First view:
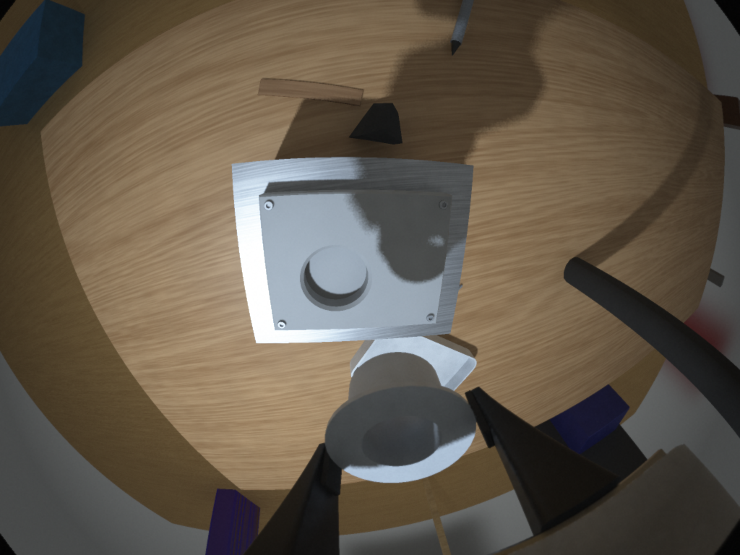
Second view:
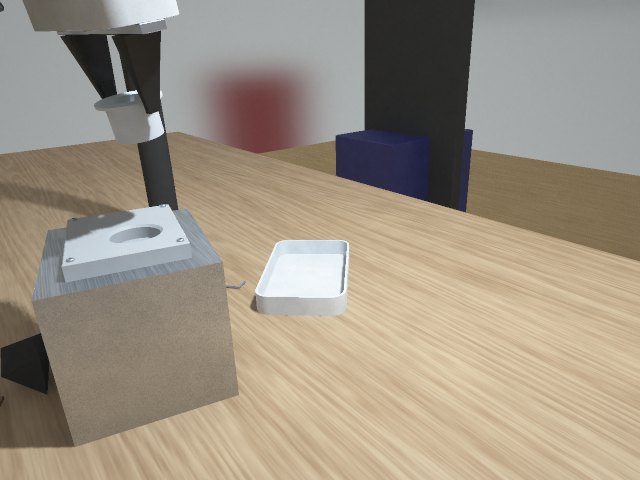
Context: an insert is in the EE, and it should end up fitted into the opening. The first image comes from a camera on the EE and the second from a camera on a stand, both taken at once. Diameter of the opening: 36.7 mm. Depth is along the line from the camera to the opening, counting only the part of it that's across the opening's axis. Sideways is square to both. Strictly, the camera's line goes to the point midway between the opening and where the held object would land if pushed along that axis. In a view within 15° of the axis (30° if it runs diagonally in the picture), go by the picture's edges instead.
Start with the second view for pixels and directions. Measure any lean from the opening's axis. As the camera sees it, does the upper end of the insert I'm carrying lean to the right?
No
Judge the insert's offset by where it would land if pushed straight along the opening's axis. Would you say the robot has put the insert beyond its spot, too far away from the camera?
Yes
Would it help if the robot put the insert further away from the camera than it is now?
No
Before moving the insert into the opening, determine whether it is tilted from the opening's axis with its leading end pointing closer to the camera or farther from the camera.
farther
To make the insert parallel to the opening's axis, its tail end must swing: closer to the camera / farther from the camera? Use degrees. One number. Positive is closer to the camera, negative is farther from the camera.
-7
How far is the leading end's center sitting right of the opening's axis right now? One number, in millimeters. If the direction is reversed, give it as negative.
16
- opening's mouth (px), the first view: (336, 279)
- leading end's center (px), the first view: (394, 389)
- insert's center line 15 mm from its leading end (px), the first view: (398, 416)
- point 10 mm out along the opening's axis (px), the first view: (336, 287)
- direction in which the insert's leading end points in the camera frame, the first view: [0.00, -0.27, 0.96]
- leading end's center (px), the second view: (140, 135)
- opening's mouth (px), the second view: (135, 233)
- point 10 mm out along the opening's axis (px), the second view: (132, 220)
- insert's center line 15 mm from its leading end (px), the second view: (134, 116)
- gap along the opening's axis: 68 mm
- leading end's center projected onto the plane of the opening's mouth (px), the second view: (155, 221)
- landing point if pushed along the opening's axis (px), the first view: (371, 305)
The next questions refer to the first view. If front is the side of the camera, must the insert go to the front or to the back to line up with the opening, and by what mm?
To the front, 20 mm.
